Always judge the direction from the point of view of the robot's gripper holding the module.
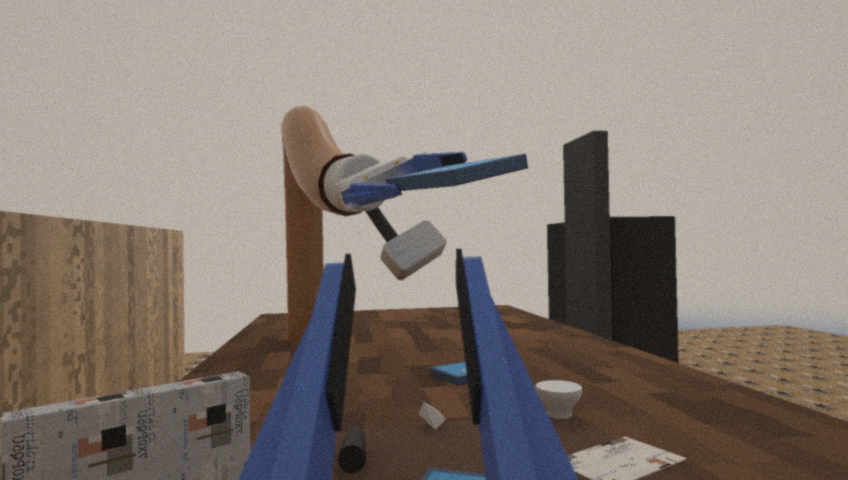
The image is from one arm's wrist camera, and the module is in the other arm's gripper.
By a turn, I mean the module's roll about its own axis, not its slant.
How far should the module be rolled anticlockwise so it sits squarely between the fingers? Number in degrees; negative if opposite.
-12
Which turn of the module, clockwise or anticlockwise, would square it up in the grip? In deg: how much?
12° clockwise
